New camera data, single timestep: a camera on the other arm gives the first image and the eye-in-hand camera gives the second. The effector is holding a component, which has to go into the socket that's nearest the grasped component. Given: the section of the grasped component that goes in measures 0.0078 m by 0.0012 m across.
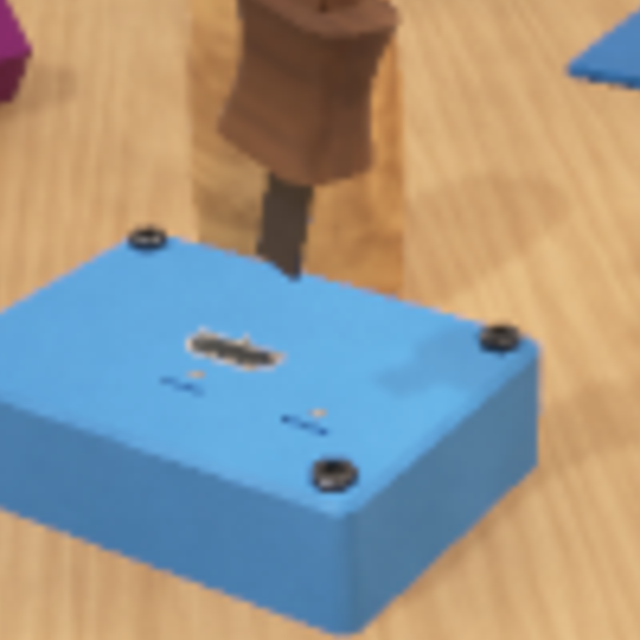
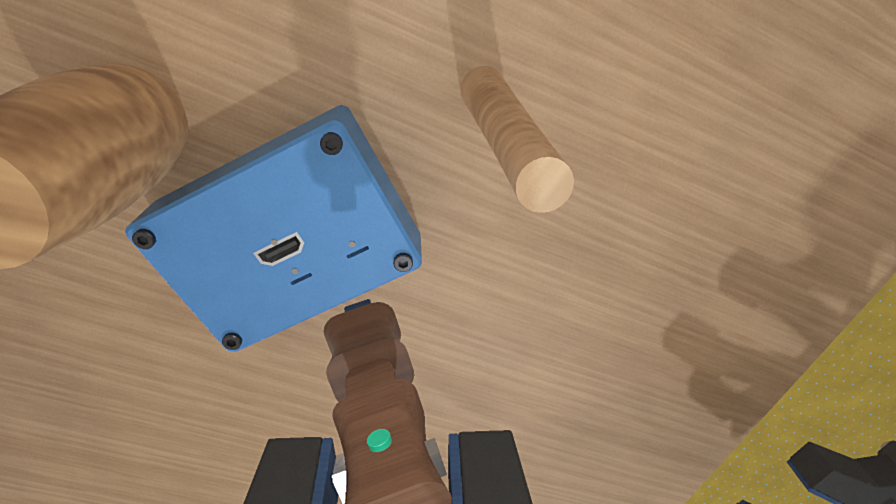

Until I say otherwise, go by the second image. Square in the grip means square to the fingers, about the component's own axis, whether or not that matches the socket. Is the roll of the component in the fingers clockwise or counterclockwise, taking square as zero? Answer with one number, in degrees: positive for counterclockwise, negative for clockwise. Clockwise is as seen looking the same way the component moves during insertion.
14

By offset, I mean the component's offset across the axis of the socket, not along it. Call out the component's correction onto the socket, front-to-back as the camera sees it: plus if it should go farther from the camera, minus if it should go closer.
-3 mm
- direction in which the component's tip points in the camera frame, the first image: [-0.19, 0.73, 0.66]

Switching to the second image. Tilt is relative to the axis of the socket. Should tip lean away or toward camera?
toward
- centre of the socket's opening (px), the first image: x=304, y=425

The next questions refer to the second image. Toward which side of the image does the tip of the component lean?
Left
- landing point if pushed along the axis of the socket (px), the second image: x=363, y=261
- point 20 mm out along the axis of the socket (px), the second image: x=352, y=284
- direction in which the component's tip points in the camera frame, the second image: [-0.24, -0.35, 0.91]
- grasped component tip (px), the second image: x=357, y=304

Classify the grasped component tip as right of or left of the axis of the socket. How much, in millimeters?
right, 2 mm

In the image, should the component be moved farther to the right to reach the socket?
No
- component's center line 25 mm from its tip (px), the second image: x=366, y=348
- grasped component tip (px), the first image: x=277, y=266
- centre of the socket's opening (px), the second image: x=357, y=252
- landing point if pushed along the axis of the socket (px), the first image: x=288, y=437
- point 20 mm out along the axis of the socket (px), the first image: x=297, y=294

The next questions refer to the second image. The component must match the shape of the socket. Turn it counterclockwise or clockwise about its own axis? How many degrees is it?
counterclockwise, 13°
